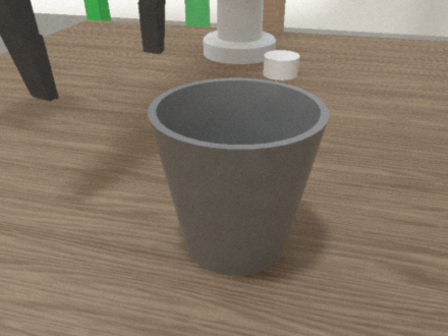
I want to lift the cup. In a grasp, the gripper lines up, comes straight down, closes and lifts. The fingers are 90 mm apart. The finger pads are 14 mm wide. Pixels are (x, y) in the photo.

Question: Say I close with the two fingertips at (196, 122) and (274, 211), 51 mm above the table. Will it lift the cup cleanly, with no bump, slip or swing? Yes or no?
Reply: Yes
